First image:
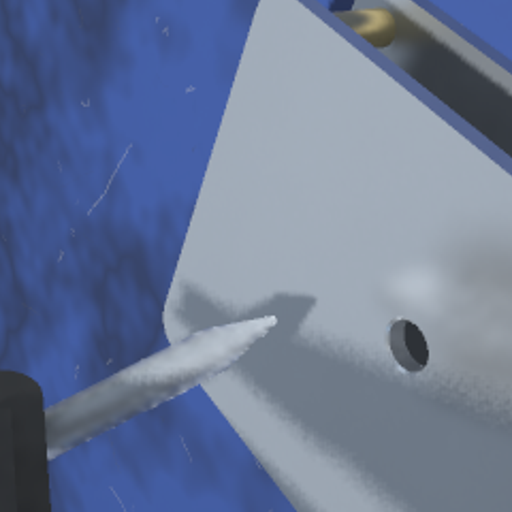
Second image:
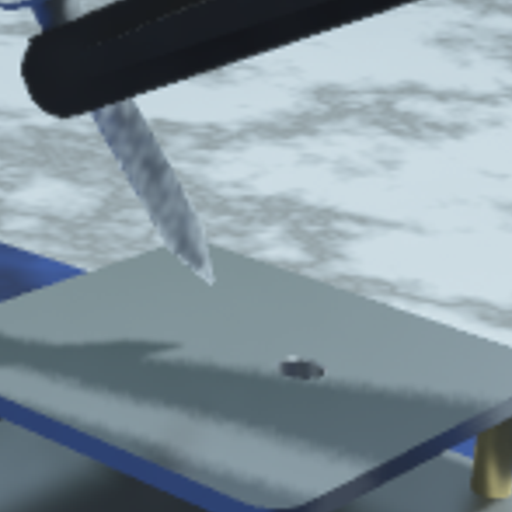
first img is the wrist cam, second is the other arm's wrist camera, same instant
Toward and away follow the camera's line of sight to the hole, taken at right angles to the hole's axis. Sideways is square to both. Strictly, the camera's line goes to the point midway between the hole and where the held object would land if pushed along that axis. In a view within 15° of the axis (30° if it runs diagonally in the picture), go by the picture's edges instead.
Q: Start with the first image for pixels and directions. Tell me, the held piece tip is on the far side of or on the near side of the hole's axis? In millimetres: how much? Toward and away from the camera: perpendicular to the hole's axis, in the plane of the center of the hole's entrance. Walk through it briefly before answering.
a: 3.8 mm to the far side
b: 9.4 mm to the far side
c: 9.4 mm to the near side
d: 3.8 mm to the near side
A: The first image: tip at (275, 318), hole at (406, 346)
The second image: tip at (211, 282), hole at (300, 367)
Let g be the gap along the axis, d the offset away from the first image's camera, and s the offset downward in the first image
s ≈ -6.8 mm
In the first image it looks 12.3 mm out along the axis: 0.74 g + 0.67 d + 0.02 s = 12.3
In the second image it looks 8.9 mm out along the axis: 0.92 g - 0.13 d - 0.37 s = 8.9
Solving: g = 8.3 mm, d = 9.4 mm
Answer: b

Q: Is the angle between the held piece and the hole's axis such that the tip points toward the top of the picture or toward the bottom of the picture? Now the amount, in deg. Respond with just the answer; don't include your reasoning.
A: Up, 10 degrees

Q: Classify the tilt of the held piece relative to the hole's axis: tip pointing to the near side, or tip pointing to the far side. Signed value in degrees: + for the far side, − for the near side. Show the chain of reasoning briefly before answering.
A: If it were straight, the held piece would be seen about 53° from end-on
It's seen about 84° from end-on
Its back end leans 84 - 53 = 31° to the far side, so its tip points to the near side
Answer: -31
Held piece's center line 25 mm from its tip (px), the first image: (71, 422)
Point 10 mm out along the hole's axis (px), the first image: (336, 369)
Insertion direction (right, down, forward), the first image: [0.83, -0.11, 0.55]
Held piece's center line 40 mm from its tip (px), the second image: (63, 20)
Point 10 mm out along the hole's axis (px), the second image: (306, 287)
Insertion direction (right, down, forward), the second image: [-0.04, 0.96, 0.26]
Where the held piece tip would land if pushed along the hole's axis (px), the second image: (206, 347)
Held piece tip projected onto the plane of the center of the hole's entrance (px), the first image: (331, 302)

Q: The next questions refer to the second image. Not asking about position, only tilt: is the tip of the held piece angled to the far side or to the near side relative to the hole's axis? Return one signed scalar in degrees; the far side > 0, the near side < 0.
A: 21
